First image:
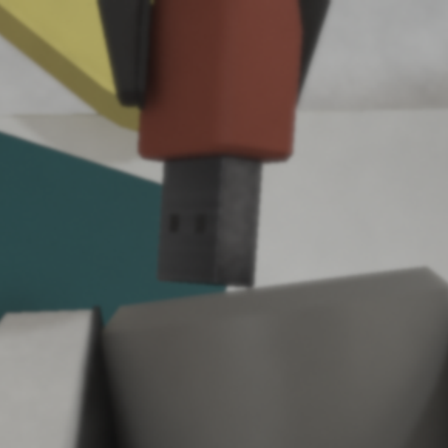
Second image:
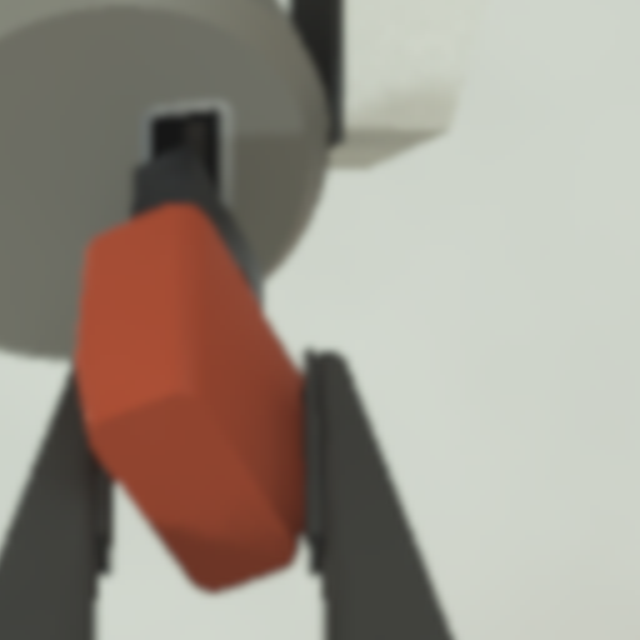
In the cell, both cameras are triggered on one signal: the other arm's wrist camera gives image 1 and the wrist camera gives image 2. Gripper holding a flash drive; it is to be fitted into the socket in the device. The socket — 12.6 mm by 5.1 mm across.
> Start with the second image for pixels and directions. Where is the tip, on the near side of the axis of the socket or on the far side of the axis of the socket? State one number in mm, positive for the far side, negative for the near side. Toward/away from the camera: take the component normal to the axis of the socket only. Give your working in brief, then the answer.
The second image: tip at (199, 218), socket at (186, 186)
The first image: tip at (203, 284), socket at (213, 294)
Let g be the gap along the axis, d the offset away from the second image's camera, and s the offset to the right in the second image
s ≈ 0.1 mm
In the second image it looks 2.4 mm out along the axis: 0.58 g + 0.81 d = 2.4
In the first image it looks 1.2 mm out along the axis: 1.0 g - 0.01 d = 1.2
Solving: g = 1.2 mm, d = 2.1 mm
=> 2.1
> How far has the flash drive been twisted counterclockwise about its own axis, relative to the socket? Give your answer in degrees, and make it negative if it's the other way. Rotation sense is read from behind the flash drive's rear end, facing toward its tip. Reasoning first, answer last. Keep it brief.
Across its tip, its midline runs from (171, 230) to (227, 206)
Matched to the socket, that would run from (167, 218) to (231, 218)
So it's rolled about 27° counterclockwise
=> 27
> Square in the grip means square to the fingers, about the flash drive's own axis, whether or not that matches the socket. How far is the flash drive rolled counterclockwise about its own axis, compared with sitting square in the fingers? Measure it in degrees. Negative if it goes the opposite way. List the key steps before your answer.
Across its tip, its midline runs from (171, 230) to (227, 206)
Square in the fingers, that would run from (167, 218) to (231, 218)
So it's rolled about 27° counterclockwise
=> 27
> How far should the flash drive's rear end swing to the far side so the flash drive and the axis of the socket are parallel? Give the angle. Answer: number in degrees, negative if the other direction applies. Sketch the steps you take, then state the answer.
Tip at (199, 218)
20 mm back along its center line: (198, 394)
If it were straight, that would be at (262, 398)
The difference has a component of 20.1 px to the near side
At about 11.8 px/mm, that's 20.1 / 11.8 = 1.7 mm
Its rear end leans asin(1.7 / 20) = 5° that way, so its tip points to the far side
=> 5
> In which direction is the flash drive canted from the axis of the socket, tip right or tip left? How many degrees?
11° right
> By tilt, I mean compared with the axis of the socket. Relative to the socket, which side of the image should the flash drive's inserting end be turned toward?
Left
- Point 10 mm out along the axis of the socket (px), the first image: (198, 190)
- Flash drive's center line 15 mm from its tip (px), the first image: (213, 128)
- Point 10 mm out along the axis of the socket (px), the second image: (215, 269)
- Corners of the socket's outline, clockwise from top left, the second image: (149, 115), (222, 107), (221, 254), (152, 262)
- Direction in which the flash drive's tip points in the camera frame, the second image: [0.00, -0.62, 0.78]
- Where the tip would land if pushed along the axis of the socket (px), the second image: (196, 209)
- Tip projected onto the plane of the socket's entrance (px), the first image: (205, 296)
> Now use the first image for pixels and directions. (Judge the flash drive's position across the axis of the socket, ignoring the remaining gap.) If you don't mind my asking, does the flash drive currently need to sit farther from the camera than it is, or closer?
closer
